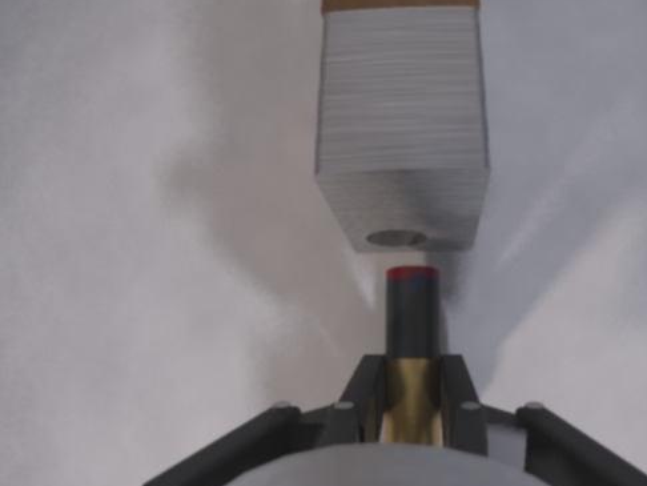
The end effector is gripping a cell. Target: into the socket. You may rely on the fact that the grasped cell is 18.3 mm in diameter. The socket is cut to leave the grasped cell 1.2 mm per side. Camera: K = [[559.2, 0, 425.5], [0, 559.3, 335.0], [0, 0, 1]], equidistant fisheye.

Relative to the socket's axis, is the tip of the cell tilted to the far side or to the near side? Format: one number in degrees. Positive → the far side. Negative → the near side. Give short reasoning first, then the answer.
If it were straight, the cell would be seen about 77° from end-on
It's seen about 77° from end-on
Its rear end leans 77 - 77 = 0°
Answer: 0
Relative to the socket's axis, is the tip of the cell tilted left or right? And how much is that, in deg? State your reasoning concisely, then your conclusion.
Tip at [413, 271]
50 mm back along its center line: [412, 420]
If it were straight, that would be at [416, 420]
The difference has a component of 3.4 px left
At about 3.05 px/mm, that's 3.4 / 3.05 = 1.1 mm
Its rear end leans asin(1.1 / 50) = 1° that way, so its tip points right
Answer: Right, 1°
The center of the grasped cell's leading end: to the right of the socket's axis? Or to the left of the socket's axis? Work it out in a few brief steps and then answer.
Tip at [413, 271], socket at [396, 238]
Gap along the axis ≈ 10.9 mm
Pushed straight in, it lands at [412, 240]
Its miss has a component of 15.8 px right
Scale that way ≈ 2.95 px/mm
Offset = 15.8 / 2.95 = 5.4 mm
Answer: Right
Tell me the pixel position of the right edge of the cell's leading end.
[440, 271]
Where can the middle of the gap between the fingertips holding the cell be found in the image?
[412, 380]
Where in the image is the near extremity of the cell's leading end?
[413, 264]
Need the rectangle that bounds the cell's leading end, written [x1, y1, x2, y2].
[386, 264, 439, 277]
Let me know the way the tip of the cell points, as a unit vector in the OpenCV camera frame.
[0.00, -0.99, 0.12]
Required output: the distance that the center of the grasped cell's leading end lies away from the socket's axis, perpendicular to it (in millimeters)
5.8 mm
